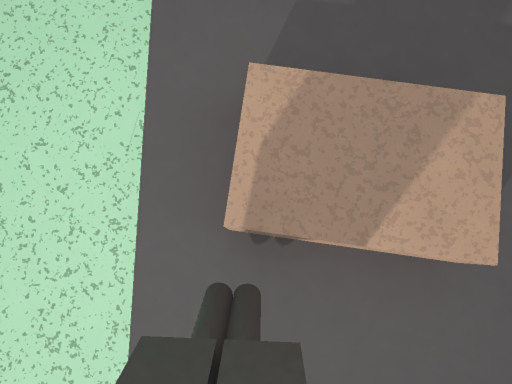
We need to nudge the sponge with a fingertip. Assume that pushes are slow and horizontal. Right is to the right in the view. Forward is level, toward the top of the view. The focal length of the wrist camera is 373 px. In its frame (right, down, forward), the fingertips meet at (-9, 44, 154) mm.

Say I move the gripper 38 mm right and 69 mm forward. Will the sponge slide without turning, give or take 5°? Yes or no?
No

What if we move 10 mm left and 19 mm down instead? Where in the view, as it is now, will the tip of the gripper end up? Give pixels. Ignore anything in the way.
(215, 293)

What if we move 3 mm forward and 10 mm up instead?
(231, 294)

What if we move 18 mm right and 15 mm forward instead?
(277, 261)

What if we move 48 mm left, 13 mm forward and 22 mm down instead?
(137, 263)
